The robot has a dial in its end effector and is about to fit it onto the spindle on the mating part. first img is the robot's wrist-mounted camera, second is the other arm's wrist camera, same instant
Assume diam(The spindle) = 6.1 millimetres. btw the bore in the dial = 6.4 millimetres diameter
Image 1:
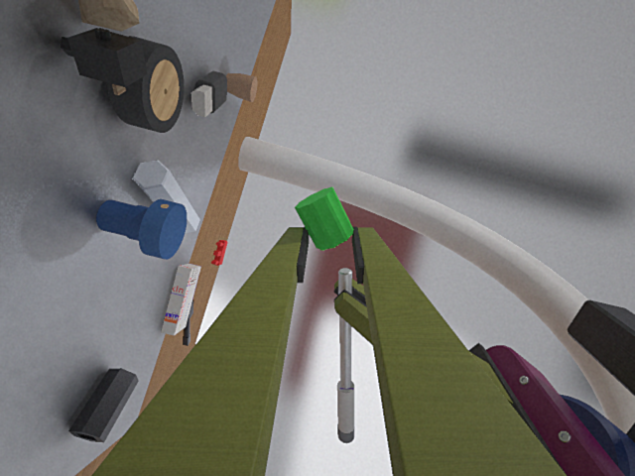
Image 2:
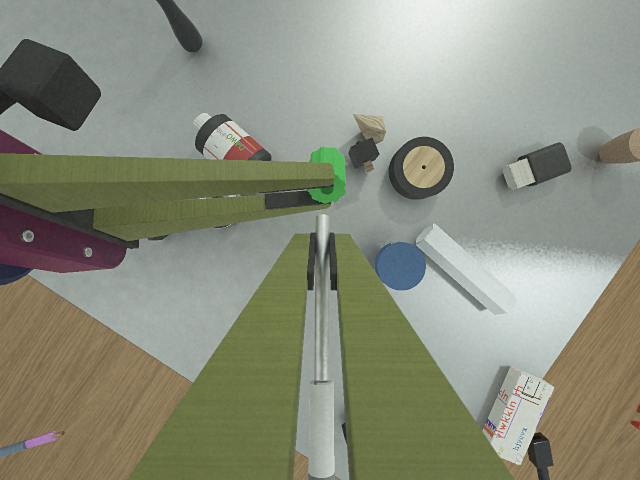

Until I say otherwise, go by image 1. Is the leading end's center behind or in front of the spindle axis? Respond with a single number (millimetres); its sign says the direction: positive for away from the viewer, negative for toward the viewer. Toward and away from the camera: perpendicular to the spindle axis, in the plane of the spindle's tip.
2.1
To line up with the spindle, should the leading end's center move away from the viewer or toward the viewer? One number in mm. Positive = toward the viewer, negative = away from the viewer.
2.1
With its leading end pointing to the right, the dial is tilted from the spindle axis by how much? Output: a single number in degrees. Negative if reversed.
24.6
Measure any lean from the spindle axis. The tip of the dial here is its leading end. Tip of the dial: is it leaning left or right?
Right.
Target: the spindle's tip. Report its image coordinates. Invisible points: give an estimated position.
[345, 270]
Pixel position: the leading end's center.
[335, 239]
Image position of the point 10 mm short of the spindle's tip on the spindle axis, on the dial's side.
[345, 250]
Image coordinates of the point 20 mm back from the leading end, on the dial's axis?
[315, 199]
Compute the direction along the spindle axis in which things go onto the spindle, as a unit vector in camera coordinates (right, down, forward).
[0.04, 0.93, 0.36]
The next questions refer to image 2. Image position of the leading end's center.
[326, 189]
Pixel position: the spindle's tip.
[322, 215]
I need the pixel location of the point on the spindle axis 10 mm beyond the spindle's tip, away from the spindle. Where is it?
[322, 194]
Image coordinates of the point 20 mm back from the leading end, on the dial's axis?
[326, 163]
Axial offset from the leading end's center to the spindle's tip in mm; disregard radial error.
14.7 mm
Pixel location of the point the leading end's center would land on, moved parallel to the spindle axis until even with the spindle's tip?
[326, 218]
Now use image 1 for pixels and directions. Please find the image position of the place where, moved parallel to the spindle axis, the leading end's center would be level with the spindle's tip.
[335, 268]
